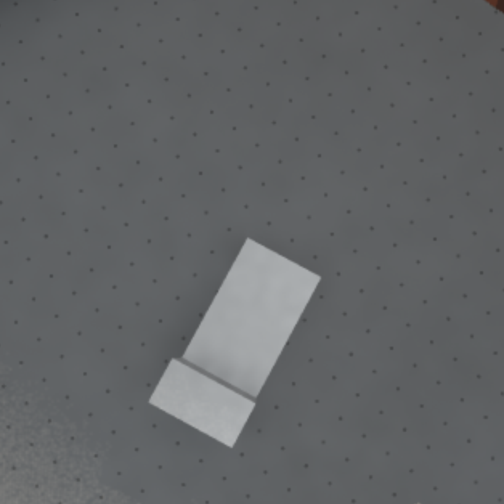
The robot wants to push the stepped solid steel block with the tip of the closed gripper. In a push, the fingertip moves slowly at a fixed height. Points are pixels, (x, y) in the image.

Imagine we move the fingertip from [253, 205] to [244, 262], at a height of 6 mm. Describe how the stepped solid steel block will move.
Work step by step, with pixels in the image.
In the image, it goes mostly down.
The center of mass is at [225, 364].
The push's line passes through the center of mass.
Pushing down, through the center of mass, slides it with almost no turn.
Answer: It slides along with almost no turn.
